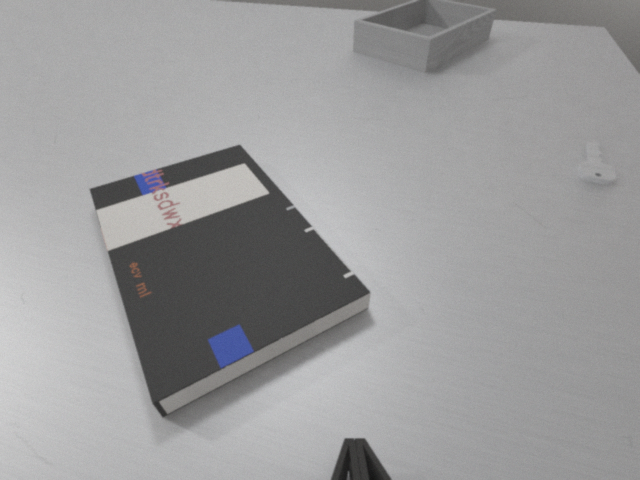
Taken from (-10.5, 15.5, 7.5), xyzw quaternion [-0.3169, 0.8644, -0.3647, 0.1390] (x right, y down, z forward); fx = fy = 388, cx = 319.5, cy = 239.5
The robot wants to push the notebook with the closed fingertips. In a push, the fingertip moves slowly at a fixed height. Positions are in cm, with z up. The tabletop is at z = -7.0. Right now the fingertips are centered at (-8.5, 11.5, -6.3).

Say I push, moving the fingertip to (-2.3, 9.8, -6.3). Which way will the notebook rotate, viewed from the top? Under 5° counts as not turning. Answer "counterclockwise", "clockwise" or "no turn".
no turn

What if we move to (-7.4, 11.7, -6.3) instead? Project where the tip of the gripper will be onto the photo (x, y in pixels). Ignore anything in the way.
(325, 432)

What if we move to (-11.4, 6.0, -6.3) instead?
(508, 382)

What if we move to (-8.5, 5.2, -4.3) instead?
(456, 295)
